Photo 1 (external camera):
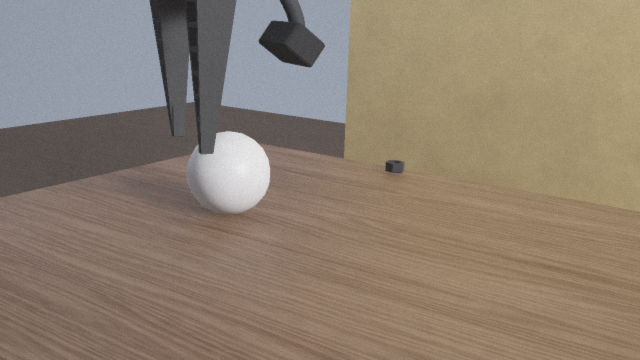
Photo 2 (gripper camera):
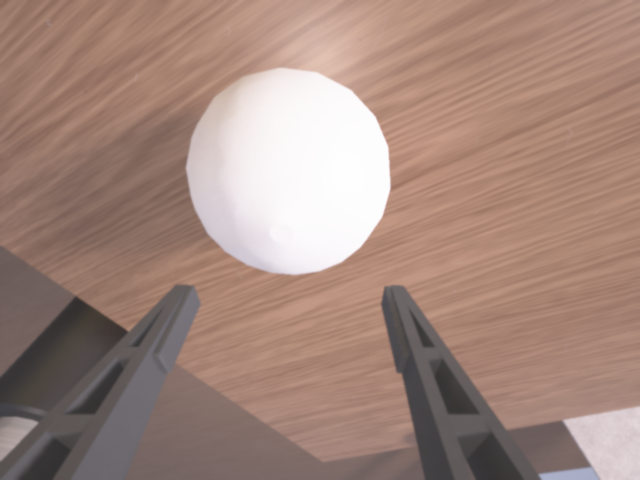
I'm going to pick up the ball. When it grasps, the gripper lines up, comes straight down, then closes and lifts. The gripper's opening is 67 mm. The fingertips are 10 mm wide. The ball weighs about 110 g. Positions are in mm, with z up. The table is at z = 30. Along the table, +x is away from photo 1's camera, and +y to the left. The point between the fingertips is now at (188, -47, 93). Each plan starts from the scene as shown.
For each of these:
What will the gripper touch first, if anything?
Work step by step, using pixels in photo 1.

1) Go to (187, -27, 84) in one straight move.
Path of the gripper's tip: (191, 144) to (167, 154)
Height above the table: 63 mm to 54 mm
Nothing is in the way.
Answer: Nothing

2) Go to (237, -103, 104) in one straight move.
Path of the gripper's tip: (191, 144) to (264, 123)
Height above the table: 63 mm to 74 mm
Nothing is in the way.
Answer: Nothing
